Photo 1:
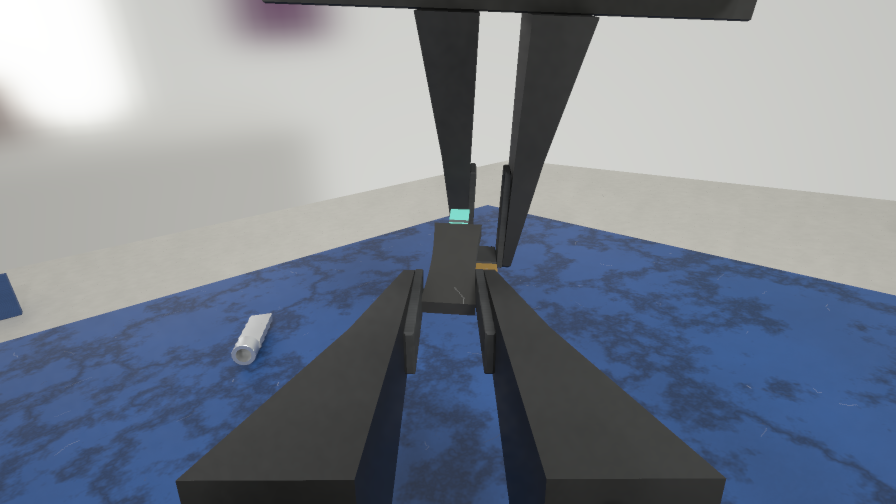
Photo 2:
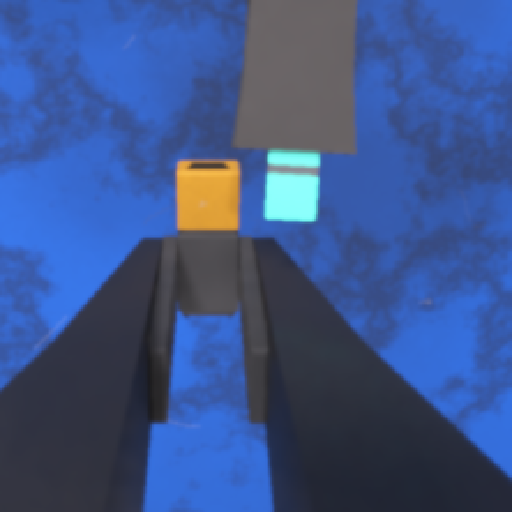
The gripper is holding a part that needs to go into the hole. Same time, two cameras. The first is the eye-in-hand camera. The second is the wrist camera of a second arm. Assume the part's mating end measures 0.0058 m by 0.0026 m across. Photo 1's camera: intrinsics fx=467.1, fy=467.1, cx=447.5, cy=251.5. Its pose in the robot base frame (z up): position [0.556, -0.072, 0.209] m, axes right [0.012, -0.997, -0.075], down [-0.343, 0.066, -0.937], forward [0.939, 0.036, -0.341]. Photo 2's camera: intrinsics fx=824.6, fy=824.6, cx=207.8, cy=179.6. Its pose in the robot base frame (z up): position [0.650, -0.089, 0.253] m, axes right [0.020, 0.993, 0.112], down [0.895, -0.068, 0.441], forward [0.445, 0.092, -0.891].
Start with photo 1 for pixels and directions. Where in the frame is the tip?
[460, 212]

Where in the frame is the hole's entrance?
[484, 283]

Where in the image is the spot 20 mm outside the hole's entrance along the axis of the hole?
[486, 317]

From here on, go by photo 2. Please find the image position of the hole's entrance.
[208, 165]

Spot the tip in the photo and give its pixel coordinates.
[288, 218]

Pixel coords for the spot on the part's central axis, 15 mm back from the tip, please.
[296, 89]

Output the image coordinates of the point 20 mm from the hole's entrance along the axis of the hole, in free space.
[208, 29]

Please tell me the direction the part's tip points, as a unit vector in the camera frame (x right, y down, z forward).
[-0.06, 1.00, 0.03]

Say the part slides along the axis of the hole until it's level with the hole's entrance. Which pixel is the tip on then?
[287, 235]

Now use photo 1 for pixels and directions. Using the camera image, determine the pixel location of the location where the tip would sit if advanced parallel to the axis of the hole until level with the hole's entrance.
[460, 209]

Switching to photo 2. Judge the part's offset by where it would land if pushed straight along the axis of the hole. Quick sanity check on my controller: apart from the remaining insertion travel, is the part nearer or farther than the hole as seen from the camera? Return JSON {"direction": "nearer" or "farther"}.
{"direction": "nearer"}

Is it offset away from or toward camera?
Toward

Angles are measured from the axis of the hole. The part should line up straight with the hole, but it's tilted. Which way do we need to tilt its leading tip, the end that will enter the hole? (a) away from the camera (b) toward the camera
a

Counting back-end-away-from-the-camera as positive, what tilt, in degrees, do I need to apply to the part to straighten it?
-17 degrees

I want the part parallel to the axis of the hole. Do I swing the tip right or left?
Right

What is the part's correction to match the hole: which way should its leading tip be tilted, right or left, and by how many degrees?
Right, 2 degrees

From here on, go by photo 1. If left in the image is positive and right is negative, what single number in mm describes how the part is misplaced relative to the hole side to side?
+7.2 mm

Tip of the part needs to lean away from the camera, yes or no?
Yes

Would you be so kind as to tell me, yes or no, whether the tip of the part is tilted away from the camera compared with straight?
No

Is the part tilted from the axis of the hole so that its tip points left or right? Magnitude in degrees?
4° right

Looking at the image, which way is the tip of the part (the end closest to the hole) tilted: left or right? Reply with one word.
right
